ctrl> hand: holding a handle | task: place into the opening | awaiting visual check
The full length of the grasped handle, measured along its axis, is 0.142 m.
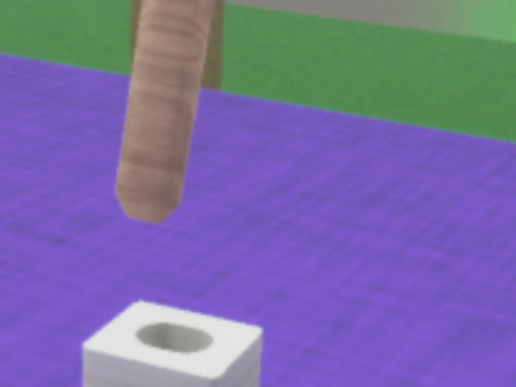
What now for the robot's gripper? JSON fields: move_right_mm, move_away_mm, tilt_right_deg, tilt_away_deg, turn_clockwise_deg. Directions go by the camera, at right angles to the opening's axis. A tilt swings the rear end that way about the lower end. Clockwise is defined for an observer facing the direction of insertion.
{"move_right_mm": 6.1, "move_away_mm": -17.1, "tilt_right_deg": -8, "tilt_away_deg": -3, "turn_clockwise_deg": 14}
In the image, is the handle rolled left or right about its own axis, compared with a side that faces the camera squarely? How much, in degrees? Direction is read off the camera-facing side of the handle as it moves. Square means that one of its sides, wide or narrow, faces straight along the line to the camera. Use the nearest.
10° left
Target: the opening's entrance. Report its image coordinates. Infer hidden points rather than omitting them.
(174, 337)
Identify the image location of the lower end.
(144, 217)
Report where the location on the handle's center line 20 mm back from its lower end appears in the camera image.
(160, 115)
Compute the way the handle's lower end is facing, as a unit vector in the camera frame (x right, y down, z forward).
[-0.17, 0.91, 0.39]
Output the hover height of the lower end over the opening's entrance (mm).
17.5
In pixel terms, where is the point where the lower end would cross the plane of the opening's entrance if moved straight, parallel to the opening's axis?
(143, 299)
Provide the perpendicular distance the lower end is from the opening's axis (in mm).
18.1
